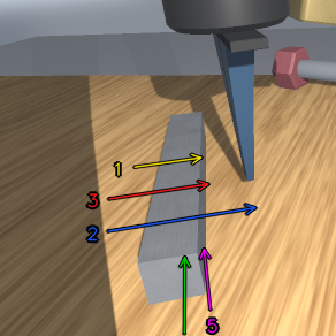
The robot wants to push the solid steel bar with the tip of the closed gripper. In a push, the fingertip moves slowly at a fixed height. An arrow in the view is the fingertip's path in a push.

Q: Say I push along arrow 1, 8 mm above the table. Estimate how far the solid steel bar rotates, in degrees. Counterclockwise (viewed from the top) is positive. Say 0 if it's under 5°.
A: -15
